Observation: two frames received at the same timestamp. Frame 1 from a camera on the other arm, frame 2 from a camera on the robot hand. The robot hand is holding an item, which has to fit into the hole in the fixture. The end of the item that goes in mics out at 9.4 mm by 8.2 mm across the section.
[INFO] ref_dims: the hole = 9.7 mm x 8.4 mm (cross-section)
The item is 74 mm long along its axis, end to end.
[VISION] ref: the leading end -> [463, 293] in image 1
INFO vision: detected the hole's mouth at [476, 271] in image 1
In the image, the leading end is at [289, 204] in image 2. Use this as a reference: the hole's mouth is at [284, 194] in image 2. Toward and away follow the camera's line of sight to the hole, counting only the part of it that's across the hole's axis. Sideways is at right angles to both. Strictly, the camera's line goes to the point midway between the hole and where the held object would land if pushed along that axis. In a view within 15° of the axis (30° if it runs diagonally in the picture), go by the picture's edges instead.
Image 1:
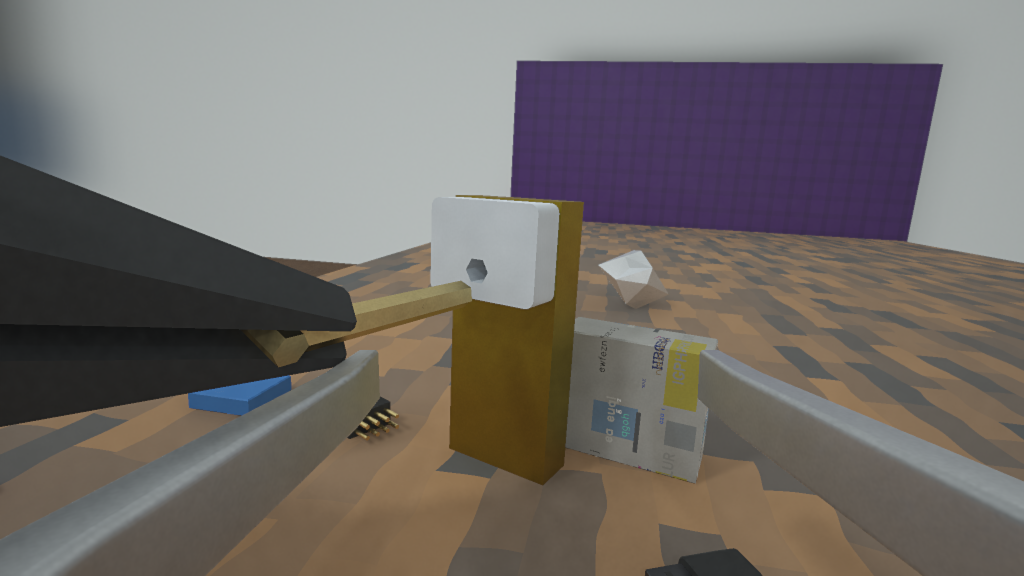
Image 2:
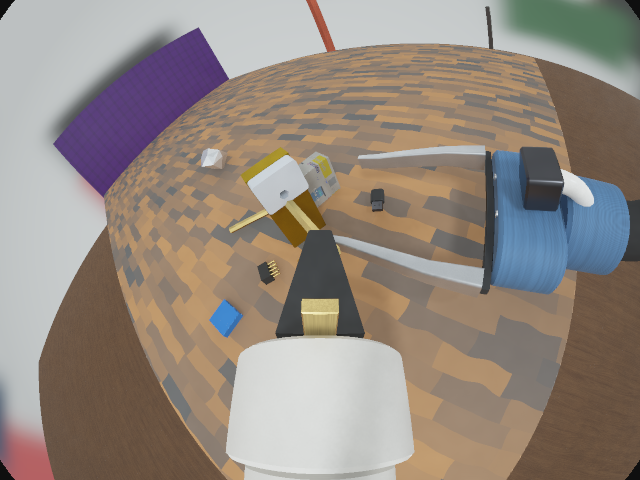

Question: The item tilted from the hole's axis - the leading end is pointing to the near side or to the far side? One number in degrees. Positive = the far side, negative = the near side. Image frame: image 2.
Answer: 0

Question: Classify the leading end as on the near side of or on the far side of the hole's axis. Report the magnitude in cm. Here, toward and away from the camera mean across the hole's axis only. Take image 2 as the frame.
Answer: far side, 0.7 cm

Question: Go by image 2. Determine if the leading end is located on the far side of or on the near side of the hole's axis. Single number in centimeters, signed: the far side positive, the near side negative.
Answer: 0.7

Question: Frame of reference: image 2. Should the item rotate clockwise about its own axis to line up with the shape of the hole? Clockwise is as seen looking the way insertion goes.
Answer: no

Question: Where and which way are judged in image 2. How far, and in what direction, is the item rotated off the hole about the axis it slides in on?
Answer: 23 degrees clockwise

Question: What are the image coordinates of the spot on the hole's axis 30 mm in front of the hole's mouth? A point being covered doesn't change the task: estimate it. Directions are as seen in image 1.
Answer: [417, 282]

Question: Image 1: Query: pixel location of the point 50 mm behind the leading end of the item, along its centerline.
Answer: [346, 322]

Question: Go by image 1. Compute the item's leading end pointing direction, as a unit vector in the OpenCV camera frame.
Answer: [0.54, -0.14, 0.83]

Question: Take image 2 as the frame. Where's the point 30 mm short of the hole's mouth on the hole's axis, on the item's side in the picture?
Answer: [299, 211]

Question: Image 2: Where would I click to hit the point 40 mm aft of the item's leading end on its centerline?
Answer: [311, 228]

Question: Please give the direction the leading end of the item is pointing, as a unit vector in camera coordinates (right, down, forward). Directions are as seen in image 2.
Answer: [-0.50, -0.58, 0.64]

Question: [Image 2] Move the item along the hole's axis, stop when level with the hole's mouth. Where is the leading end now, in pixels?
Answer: [286, 200]

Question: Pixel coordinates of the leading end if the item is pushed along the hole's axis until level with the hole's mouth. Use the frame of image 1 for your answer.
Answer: [473, 291]

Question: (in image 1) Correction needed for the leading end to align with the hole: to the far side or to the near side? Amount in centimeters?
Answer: near side, 0.3 cm
